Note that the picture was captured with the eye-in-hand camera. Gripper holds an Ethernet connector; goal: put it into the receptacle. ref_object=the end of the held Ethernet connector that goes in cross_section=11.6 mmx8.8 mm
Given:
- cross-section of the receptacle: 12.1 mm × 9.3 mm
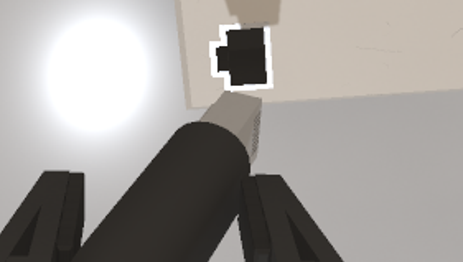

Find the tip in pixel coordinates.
(241, 122)
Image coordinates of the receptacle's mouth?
(246, 57)
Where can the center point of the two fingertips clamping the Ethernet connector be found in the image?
(161, 196)
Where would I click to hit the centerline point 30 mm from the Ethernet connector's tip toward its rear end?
(172, 219)
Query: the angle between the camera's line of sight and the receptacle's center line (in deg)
28°
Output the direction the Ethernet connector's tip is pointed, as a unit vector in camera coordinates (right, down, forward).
[0.42, -0.41, 0.81]
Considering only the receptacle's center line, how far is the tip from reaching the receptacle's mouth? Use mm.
21.3 mm
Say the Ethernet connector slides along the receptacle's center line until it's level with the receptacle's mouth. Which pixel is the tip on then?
(237, 64)
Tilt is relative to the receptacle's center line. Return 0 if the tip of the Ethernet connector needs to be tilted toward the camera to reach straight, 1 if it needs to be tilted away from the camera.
0
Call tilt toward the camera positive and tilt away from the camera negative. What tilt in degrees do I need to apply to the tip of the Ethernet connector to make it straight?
+3°
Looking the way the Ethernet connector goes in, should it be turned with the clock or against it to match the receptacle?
Against it
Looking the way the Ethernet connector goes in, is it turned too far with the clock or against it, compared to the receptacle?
With it
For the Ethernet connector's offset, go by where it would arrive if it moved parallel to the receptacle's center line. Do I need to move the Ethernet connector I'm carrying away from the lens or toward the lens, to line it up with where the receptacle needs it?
I need to move it toward the lens.
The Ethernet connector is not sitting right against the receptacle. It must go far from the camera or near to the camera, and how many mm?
Near to the camera, by 1.4 mm.
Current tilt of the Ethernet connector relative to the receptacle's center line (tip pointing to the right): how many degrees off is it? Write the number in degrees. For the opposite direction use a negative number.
21
